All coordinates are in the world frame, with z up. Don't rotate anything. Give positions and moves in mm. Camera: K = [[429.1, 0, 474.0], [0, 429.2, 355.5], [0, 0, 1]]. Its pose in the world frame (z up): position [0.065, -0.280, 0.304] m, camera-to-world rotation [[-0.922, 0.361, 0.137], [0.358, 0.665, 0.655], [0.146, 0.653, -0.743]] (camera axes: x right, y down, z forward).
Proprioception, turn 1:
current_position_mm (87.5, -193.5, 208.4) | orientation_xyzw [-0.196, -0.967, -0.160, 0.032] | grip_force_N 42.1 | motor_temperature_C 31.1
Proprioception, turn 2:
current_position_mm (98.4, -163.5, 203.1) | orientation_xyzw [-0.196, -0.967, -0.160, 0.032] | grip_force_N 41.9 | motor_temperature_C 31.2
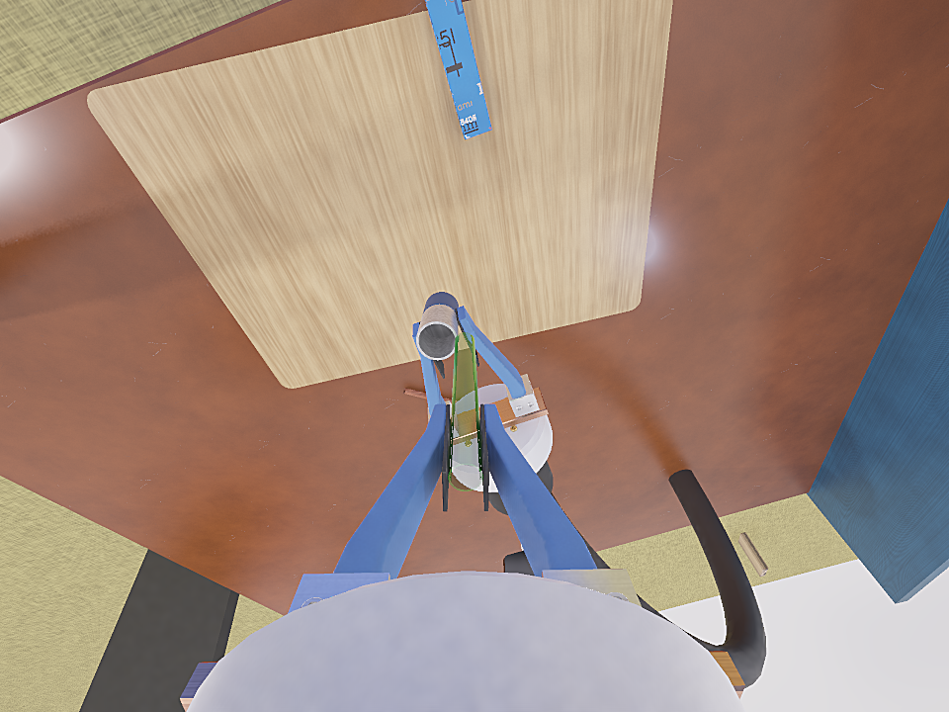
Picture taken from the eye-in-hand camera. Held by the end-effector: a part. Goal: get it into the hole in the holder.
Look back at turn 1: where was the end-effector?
(87.5, -193.5, 208.4)
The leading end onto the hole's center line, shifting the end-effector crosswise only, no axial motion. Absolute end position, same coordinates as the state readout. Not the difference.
(112.4, -168.7, 201.3)
